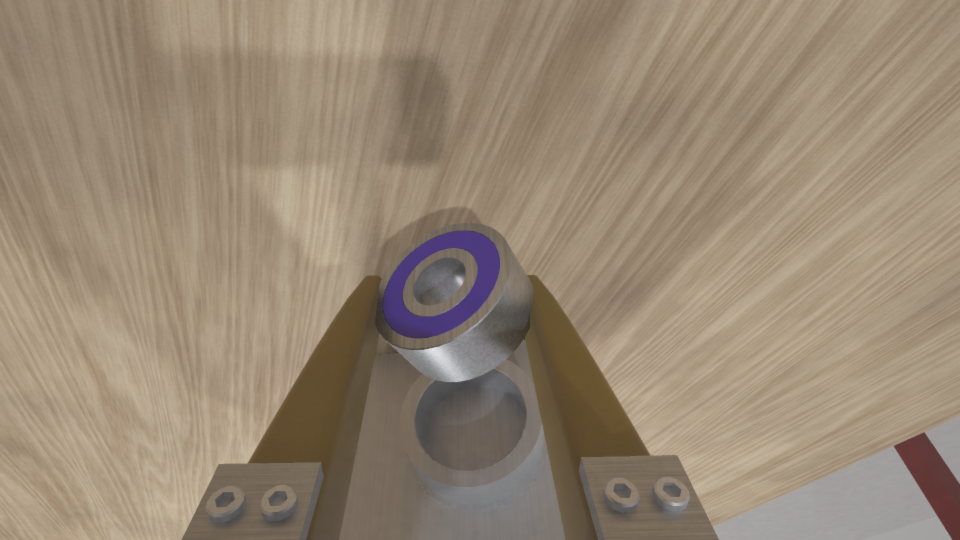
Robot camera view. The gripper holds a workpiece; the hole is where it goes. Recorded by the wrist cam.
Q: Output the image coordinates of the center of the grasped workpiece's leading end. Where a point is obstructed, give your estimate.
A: (467,316)

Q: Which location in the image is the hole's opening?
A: (469,413)

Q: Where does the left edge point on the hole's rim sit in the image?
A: (415,428)

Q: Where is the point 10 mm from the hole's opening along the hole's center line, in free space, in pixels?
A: (466,401)

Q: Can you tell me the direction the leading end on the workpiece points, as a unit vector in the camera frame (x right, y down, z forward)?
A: [0.43, 0.60, 0.68]

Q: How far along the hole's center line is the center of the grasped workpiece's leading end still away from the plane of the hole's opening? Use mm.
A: 61.6 mm

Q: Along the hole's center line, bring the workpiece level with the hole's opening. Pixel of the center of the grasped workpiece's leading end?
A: (489,410)

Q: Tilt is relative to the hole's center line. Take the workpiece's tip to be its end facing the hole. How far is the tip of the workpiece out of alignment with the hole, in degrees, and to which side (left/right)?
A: 17 degrees, right

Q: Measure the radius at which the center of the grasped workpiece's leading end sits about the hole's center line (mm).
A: 8.1 mm

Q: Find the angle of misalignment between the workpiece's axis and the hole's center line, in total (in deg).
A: 18°
